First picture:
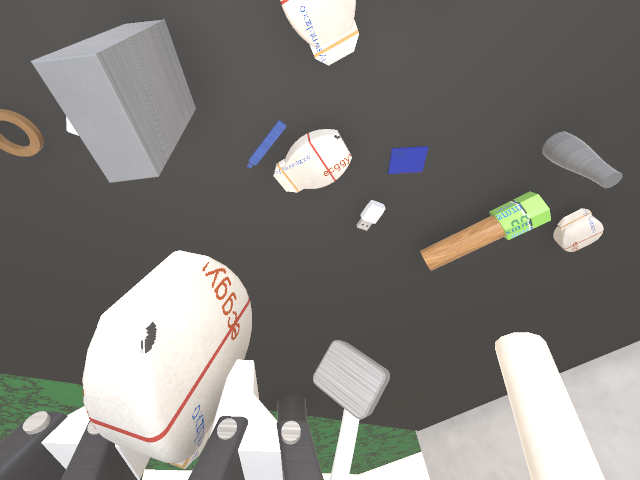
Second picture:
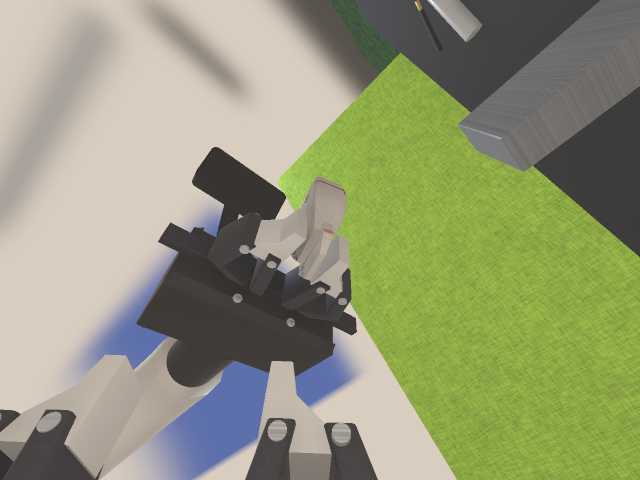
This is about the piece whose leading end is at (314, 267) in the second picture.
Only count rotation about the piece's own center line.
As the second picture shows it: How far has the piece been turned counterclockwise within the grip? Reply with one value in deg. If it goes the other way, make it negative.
13.6

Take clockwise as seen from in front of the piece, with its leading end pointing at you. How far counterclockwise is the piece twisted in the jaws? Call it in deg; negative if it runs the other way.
13.6

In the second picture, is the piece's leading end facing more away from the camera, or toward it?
toward
